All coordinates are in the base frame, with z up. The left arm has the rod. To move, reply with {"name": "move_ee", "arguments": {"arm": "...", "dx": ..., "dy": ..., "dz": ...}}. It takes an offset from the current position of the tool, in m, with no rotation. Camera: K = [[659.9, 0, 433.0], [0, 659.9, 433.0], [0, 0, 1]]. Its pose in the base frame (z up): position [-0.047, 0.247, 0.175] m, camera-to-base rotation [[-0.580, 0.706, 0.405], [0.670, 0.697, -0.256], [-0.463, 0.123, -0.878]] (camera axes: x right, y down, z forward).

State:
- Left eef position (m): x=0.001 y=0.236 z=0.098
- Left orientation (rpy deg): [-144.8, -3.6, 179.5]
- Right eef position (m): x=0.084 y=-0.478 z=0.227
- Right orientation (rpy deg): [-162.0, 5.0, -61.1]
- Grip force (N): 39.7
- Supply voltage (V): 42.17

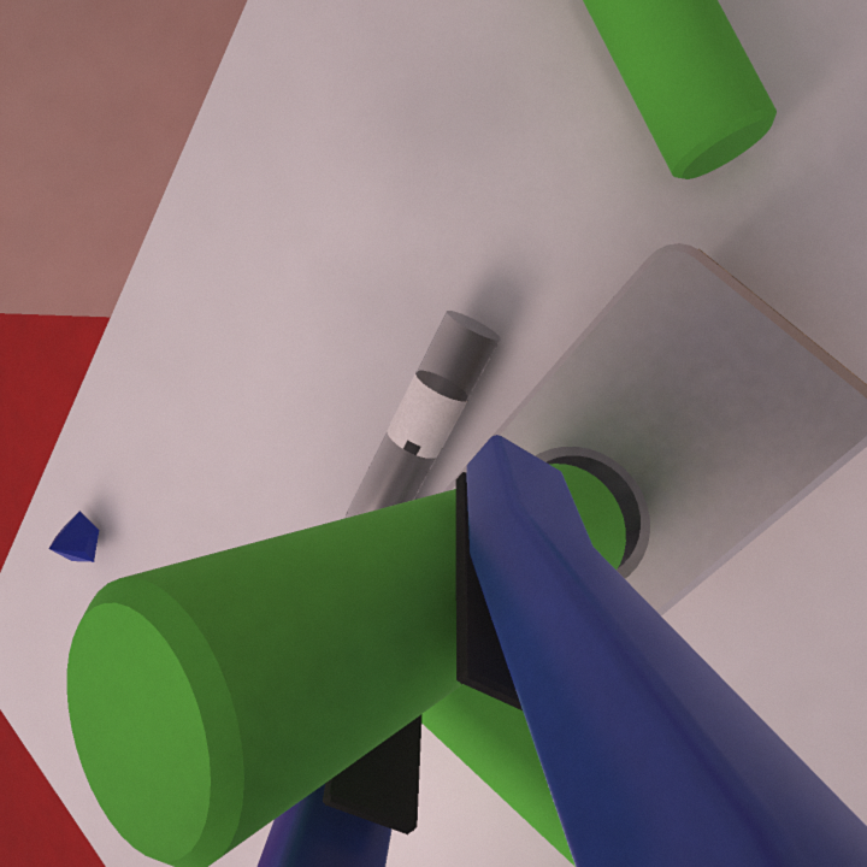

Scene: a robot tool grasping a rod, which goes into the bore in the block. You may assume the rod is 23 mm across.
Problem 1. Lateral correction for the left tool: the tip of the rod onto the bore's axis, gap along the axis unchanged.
{"name": "move_ee", "arguments": {"arm": "left", "dx": 0.000, "dy": 0.000, "dz": 0.000}}
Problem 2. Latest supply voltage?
42.17 V
